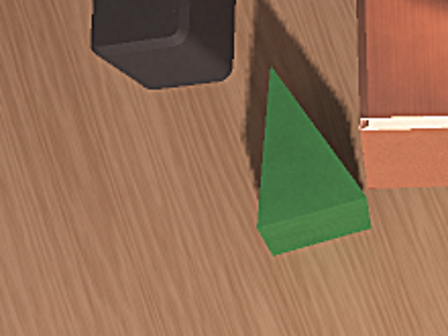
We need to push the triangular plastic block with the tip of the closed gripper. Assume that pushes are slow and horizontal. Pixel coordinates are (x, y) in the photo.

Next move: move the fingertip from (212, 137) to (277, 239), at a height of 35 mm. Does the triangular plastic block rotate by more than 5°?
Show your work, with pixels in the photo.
In the photo, it goes mostly down.
The center of mass is at (304, 180). Projected to the push's height, it's at (299, 168).
The push's line passes left of the center of mass.
Pushing down, left of the center of mass, turns it counterclockwise.
Answer: Yes
